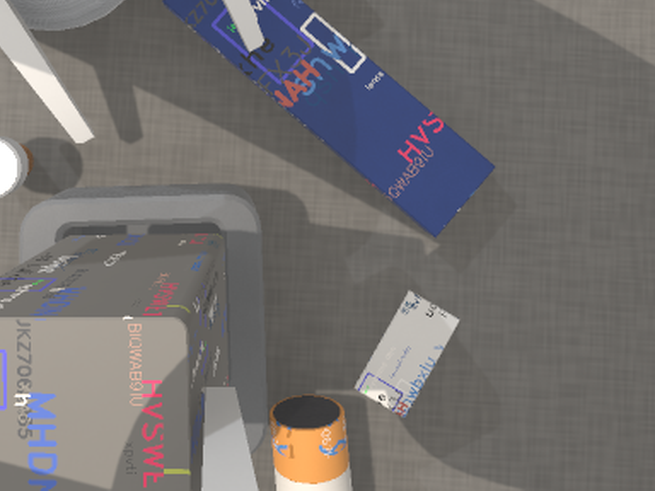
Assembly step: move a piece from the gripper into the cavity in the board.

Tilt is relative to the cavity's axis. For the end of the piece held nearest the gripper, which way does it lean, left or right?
left

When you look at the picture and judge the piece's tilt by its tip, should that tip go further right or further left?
The tip should go further left.

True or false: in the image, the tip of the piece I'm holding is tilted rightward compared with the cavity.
True

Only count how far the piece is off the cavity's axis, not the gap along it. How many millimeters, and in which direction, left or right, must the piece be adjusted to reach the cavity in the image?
1.8 mm, left

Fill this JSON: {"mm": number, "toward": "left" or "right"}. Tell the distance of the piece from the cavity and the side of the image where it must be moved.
{"mm": 1.8, "toward": "left"}
